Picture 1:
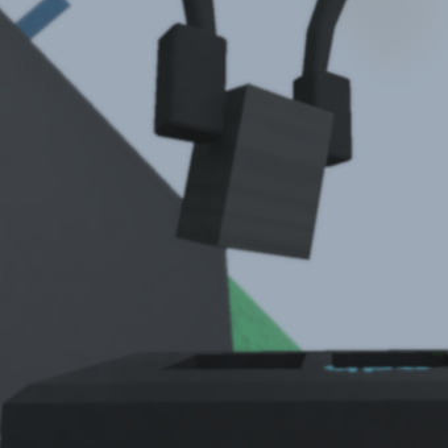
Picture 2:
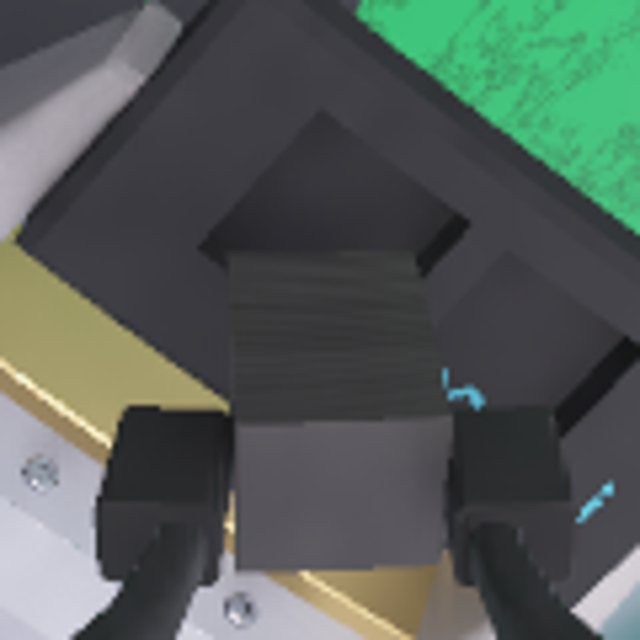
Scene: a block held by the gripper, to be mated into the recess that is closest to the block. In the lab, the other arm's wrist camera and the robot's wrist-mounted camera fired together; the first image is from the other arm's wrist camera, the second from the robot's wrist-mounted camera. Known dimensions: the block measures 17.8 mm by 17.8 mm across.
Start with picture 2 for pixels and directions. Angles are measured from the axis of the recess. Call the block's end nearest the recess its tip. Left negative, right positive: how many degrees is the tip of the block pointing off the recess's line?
-5°
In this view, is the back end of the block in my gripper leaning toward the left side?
No
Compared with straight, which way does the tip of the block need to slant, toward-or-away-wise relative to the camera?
Away from the camera
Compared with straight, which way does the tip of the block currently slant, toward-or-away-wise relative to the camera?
Toward the camera
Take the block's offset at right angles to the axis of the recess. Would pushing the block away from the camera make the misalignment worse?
Yes
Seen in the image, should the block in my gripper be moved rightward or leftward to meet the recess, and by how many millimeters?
Rightward, 1 mm
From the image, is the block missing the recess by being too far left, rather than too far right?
Yes
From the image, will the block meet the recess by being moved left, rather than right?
No
